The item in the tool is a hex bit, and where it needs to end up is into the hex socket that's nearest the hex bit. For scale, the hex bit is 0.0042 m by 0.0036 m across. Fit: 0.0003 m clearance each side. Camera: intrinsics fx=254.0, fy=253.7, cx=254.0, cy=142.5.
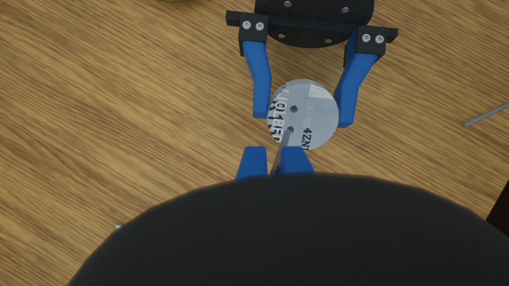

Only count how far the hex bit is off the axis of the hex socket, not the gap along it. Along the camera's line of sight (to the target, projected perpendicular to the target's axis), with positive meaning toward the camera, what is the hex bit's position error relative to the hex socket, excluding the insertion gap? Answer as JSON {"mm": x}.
{"mm": 3.5}
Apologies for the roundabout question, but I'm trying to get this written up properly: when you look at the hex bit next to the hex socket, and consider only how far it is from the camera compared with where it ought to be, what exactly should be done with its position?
Move it farther from the camera
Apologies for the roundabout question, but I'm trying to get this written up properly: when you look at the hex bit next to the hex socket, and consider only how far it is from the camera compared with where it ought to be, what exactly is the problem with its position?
It's too close to the camera
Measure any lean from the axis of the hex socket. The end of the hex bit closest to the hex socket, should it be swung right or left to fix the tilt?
It should be swung left.
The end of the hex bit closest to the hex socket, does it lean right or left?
It leans right.
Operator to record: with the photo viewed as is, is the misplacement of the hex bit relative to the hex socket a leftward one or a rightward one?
Leftward
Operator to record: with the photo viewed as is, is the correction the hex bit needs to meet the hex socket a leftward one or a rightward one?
Rightward
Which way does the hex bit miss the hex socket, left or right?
left
